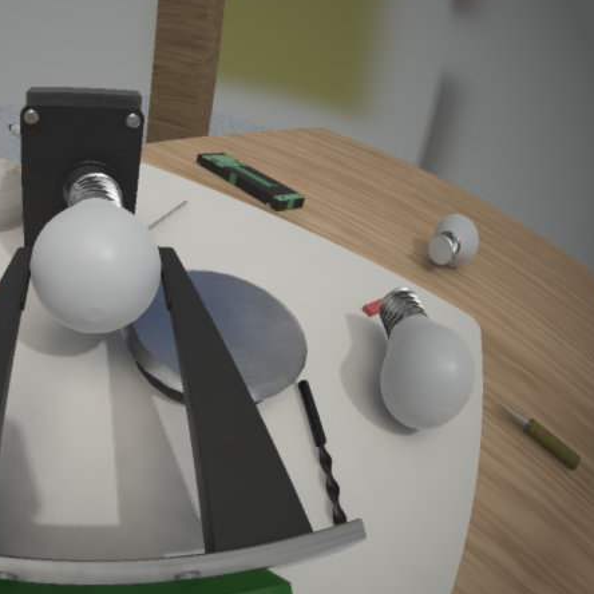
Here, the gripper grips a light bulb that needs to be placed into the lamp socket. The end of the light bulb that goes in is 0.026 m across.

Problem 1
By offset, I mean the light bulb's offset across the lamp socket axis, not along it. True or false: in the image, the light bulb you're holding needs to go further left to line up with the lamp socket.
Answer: True
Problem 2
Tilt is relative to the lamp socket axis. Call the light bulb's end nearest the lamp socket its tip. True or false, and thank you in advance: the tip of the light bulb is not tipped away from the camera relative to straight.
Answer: True
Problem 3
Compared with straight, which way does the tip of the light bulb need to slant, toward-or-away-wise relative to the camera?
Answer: Away from the camera
